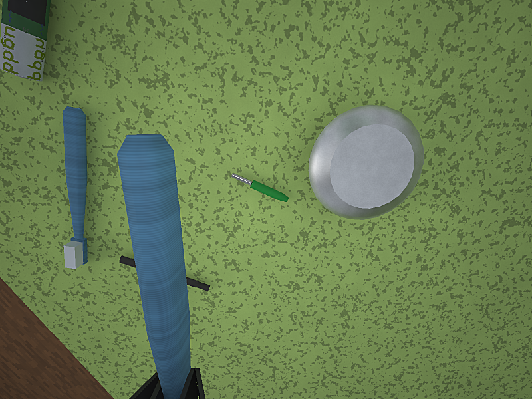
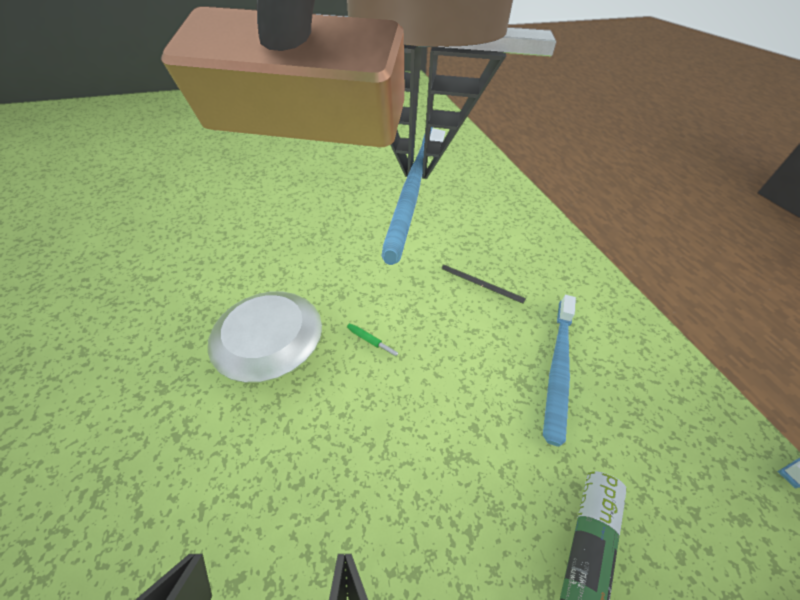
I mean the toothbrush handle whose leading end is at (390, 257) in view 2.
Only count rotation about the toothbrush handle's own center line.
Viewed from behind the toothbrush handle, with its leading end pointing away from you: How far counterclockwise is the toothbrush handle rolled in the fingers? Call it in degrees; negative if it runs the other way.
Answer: 7
